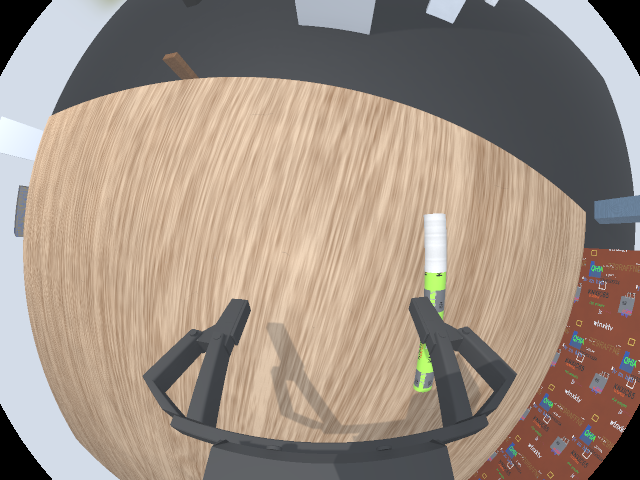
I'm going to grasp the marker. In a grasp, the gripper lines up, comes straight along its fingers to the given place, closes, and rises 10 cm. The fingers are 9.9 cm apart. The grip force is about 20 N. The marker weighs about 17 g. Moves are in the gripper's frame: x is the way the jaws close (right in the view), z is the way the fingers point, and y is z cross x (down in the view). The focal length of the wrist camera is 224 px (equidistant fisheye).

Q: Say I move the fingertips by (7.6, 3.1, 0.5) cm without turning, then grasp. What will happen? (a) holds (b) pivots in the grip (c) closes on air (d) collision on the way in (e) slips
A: a

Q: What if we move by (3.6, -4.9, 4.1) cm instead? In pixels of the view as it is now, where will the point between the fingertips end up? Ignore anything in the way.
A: (382, 205)

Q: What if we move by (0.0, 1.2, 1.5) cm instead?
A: (329, 305)
